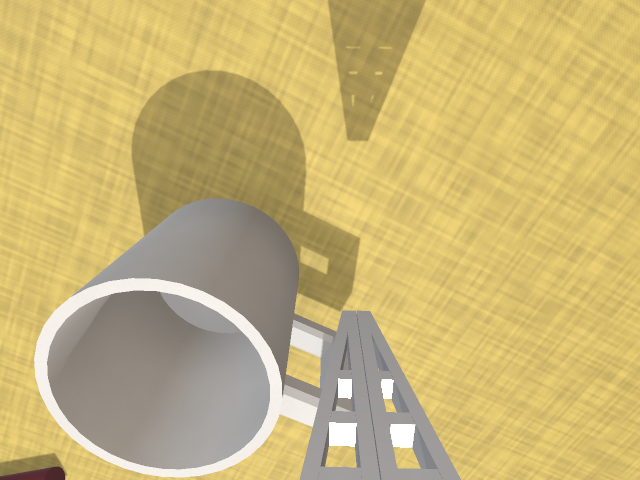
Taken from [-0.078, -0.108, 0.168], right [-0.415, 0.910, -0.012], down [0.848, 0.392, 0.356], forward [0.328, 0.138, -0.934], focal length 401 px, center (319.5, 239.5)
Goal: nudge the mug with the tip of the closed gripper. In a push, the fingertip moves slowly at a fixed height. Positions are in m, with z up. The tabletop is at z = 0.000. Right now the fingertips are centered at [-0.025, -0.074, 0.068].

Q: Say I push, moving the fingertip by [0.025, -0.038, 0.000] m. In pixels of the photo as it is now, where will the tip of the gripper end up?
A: [202, 338]

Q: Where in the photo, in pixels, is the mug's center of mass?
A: [219, 314]

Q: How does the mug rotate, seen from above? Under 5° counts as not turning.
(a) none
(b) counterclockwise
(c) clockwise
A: b

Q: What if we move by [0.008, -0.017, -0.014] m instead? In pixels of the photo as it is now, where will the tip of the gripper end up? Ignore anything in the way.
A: [292, 294]

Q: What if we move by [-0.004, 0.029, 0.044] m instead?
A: [517, 477]

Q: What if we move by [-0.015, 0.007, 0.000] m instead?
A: [402, 284]

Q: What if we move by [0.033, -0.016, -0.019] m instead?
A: [270, 346]
